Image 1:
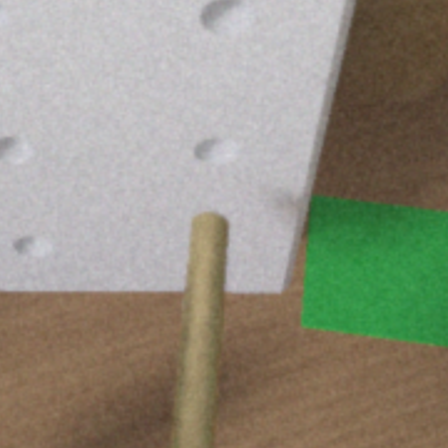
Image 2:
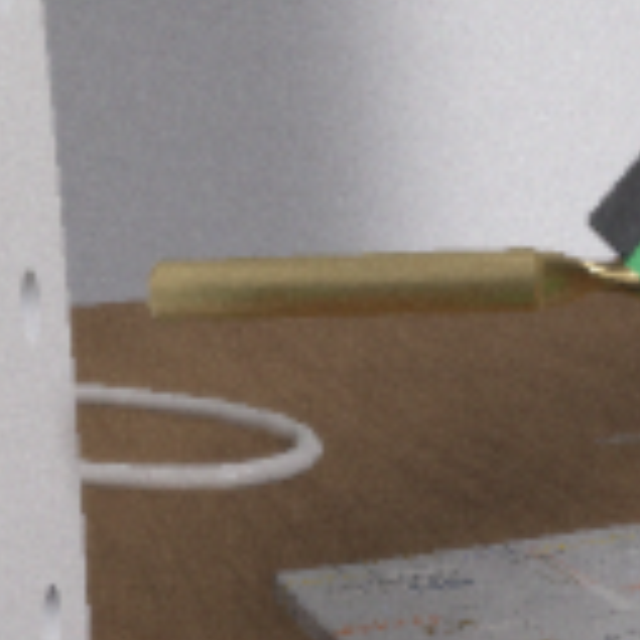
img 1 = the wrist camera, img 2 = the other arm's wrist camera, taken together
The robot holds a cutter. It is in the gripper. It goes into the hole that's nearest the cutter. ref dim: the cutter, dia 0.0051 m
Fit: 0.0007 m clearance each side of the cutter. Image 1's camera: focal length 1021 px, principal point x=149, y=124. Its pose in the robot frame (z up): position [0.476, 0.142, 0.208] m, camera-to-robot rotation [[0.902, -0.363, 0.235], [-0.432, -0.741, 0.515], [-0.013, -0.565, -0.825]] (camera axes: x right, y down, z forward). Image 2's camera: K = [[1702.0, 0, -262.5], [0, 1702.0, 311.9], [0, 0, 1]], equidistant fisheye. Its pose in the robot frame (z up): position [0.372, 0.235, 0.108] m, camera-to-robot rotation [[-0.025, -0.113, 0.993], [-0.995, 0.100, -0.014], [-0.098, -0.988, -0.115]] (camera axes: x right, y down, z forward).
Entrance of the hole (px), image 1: x=217, y=151
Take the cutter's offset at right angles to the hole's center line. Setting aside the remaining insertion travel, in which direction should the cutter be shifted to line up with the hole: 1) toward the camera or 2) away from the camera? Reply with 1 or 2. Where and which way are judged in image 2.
2
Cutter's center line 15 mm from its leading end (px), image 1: x=202, y=325
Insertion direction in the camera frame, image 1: [0.01, -0.82, 0.57]
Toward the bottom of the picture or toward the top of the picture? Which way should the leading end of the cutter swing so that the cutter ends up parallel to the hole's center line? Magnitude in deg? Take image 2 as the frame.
Down, 1°
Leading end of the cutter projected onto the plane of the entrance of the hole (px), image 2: x=26, y=297
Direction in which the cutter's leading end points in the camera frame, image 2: [-0.86, 0.02, 0.51]
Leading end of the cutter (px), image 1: x=210, y=219
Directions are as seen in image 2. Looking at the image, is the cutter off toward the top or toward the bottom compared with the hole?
It's off toward the top of the image.
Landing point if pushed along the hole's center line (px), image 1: x=208, y=147
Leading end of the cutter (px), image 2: x=154, y=291
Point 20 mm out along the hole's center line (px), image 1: x=221, y=282
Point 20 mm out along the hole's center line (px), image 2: x=258, y=296
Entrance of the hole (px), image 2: x=30, y=306
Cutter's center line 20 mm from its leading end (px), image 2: x=388, y=284
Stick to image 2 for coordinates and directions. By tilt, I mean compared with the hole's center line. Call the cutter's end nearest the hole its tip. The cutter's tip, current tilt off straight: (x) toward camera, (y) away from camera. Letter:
y
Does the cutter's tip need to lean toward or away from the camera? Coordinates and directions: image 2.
It needs to lean toward the camera.
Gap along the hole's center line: 11.3 mm
